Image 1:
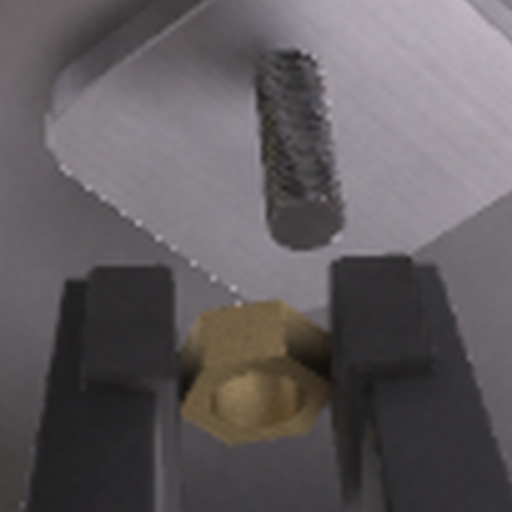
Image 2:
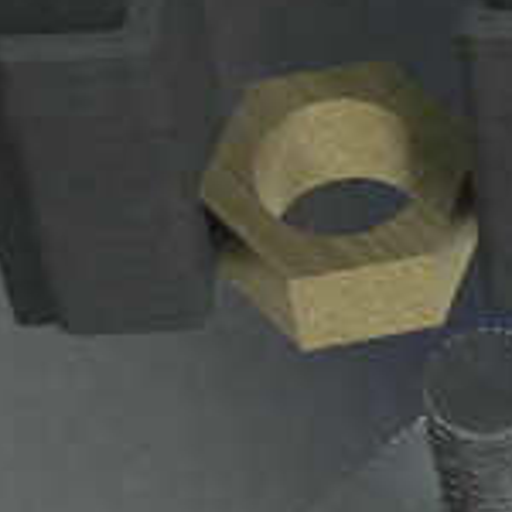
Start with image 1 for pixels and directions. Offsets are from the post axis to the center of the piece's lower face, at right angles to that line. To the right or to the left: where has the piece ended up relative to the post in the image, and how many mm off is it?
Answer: To the left, 6 mm
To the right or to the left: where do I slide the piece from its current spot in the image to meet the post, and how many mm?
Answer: To the right, 6 mm
